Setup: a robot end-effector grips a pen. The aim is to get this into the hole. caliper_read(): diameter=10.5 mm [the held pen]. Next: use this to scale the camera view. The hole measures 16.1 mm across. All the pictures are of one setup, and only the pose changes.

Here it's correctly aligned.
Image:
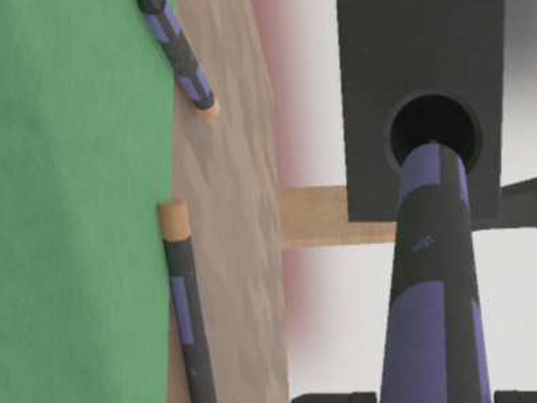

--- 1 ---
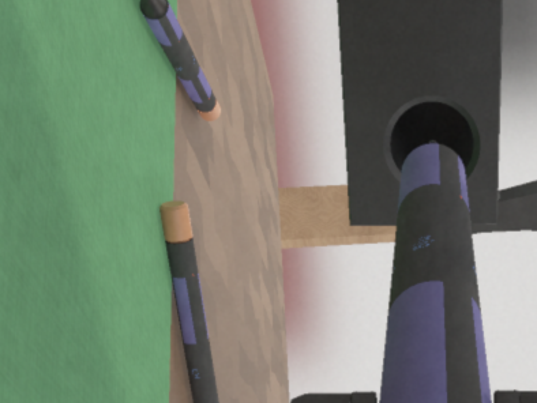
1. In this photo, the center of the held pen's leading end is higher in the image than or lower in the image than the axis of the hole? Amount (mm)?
2.0 mm higher
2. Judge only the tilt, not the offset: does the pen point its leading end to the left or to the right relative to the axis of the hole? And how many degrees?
0 deg
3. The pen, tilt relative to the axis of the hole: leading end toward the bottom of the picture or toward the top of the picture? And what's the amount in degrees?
0 deg
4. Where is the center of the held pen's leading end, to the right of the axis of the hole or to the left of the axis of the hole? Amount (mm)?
0.2 mm right

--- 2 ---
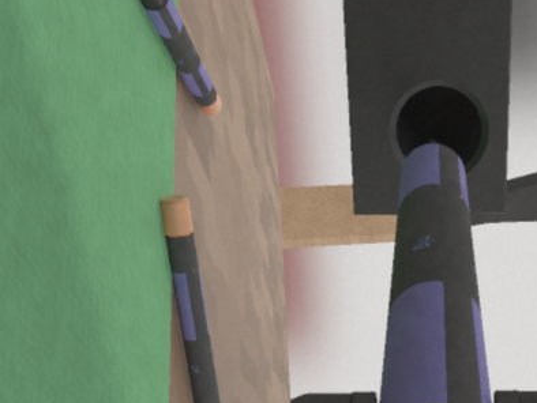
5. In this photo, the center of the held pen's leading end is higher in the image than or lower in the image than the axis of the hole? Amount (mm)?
1.5 mm lower
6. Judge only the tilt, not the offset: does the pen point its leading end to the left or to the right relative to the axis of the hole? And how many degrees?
0 deg
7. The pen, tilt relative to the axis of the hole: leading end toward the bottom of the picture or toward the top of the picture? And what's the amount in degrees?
0 deg
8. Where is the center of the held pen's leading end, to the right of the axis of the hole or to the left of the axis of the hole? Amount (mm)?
1.2 mm left

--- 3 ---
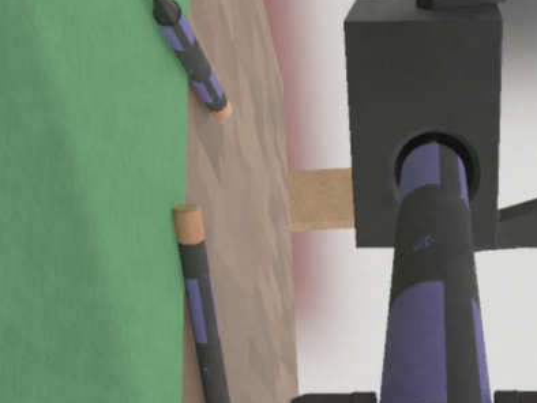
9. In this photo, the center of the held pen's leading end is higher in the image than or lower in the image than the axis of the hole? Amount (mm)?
9.1 mm higher
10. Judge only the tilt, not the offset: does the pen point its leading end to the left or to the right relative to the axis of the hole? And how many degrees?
1 deg left
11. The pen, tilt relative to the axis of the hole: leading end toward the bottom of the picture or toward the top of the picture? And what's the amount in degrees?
1 deg down
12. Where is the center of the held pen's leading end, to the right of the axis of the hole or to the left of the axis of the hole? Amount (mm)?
0.2 mm left

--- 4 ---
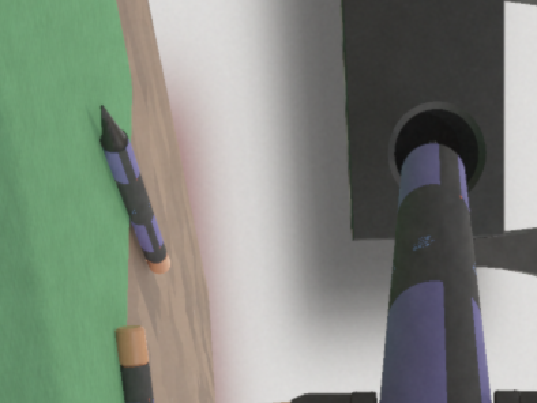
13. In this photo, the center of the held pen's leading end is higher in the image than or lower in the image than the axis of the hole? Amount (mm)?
2.0 mm higher
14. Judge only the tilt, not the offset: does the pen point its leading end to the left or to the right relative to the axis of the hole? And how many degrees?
5 deg right
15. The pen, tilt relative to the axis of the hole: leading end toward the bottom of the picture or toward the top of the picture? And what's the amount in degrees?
13 deg up
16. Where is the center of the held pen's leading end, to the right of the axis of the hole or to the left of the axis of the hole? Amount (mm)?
1.1 mm left

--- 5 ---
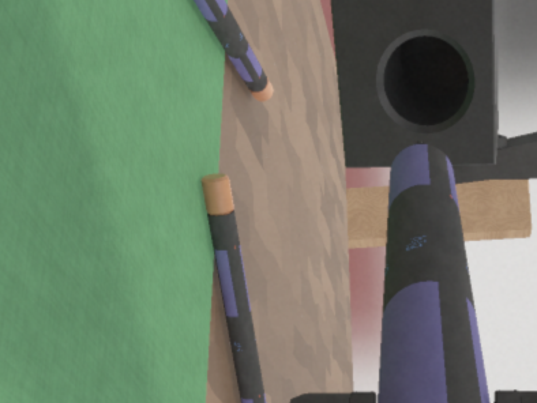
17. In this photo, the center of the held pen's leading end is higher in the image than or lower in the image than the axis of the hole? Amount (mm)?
9.2 mm lower
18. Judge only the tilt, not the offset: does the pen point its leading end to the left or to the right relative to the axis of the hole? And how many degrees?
6 deg left
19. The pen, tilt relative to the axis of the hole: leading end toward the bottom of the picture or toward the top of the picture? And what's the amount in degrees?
0 deg
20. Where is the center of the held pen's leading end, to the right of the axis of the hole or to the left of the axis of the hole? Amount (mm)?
0.4 mm left

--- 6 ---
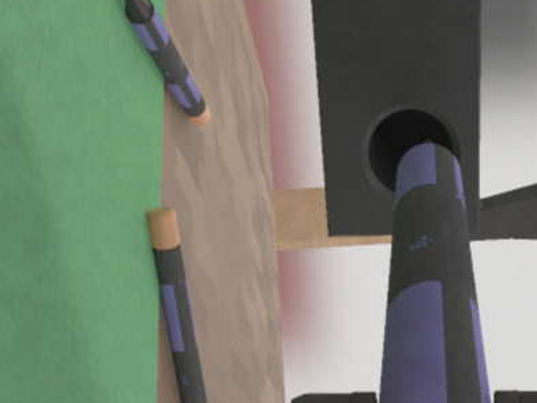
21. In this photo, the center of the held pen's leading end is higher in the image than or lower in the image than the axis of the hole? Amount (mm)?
2.5 mm higher
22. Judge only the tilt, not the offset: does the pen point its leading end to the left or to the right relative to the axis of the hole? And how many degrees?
0 deg
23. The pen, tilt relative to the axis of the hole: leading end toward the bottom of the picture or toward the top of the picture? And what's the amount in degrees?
0 deg
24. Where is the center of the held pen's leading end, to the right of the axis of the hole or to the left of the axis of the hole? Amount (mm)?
3.2 mm right
